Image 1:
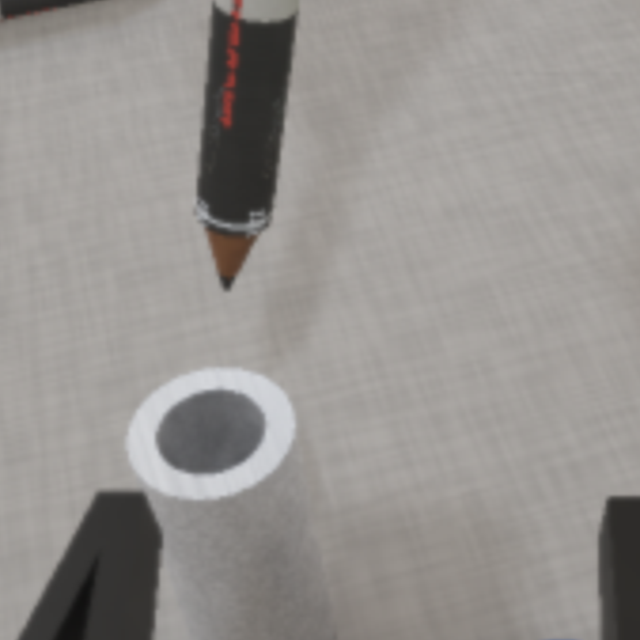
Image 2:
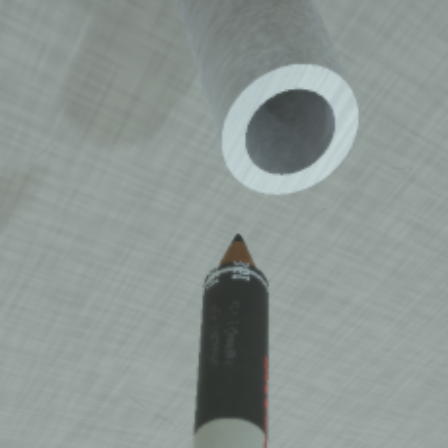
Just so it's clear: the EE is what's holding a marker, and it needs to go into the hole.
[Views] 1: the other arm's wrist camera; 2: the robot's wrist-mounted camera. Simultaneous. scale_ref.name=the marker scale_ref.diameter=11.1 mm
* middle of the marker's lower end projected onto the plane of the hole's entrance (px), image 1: (242, 360)
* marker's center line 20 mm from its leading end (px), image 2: (235, 313)

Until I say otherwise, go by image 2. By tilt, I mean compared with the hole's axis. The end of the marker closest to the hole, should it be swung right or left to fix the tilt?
It should be swung left.

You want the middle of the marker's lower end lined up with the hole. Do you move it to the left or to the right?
right

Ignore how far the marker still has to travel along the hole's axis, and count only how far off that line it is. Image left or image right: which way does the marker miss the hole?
Image left
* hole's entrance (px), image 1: (211, 431)
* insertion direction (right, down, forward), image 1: [0.05, 0.69, 0.72]

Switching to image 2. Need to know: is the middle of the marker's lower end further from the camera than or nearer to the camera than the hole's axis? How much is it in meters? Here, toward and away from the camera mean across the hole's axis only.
further, 0.0026 m

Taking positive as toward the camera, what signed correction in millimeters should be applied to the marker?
+2.6 mm
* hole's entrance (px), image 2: (290, 133)
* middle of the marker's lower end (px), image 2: (238, 236)
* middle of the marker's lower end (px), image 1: (226, 288)

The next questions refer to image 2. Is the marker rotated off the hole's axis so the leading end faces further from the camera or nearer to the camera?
further

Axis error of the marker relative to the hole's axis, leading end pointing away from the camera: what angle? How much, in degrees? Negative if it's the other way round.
9
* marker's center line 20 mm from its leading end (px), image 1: (237, 179)
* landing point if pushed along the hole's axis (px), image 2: (220, 175)

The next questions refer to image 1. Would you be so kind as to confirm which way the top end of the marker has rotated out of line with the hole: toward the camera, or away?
Away

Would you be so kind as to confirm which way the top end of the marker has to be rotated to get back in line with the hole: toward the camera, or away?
Toward
